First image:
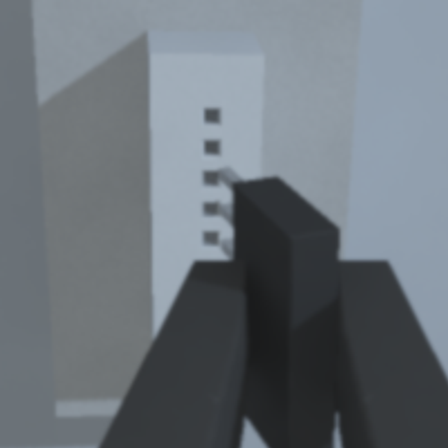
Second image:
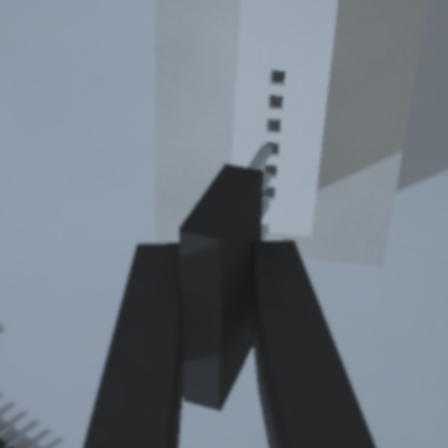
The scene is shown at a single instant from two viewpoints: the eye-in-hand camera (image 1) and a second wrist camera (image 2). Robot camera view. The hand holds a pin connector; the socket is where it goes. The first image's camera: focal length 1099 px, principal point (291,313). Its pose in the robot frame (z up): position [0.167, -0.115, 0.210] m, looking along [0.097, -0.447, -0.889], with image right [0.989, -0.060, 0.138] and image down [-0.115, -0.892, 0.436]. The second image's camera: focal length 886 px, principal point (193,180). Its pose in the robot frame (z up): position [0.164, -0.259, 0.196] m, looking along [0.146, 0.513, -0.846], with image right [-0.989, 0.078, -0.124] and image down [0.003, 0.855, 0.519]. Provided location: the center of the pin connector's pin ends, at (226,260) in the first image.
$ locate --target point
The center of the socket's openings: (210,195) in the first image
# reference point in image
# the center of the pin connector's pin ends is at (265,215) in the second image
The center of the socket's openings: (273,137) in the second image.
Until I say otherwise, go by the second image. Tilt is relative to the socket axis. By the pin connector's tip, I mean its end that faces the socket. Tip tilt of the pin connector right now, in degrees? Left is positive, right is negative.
-14°
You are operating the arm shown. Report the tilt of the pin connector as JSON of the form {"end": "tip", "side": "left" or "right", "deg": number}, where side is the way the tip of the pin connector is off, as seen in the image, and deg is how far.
{"end": "tip", "side": "right", "deg": 14}
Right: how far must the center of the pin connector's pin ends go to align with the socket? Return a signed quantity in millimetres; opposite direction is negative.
0.2
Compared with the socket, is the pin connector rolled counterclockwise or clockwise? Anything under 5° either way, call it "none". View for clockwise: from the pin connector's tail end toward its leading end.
none
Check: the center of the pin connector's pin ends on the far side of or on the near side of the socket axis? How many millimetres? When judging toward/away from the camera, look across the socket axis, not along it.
far side, 0.2 mm
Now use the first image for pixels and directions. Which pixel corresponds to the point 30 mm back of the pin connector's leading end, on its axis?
(312,359)
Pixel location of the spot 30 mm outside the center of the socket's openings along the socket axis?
(227,270)
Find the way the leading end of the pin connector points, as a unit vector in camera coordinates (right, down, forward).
[-0.38, -0.42, 0.83]
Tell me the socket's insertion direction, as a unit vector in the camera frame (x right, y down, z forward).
[-0.14, -0.44, 0.89]
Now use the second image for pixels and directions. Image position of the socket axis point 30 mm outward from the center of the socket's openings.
(265,224)
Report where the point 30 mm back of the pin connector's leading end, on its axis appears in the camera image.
(201,324)
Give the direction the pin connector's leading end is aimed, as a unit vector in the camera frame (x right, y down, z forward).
[0.37, -0.48, 0.80]
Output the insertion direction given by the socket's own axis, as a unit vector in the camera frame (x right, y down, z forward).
[0.12, -0.52, 0.85]
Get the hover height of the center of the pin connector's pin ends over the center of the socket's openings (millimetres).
27.0 mm
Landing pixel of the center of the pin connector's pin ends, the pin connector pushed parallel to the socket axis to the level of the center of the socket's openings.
(272,138)
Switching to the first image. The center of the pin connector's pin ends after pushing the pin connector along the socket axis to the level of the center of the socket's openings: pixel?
(212,194)
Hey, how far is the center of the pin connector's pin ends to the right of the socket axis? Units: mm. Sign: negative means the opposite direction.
0.2
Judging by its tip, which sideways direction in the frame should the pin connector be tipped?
Right
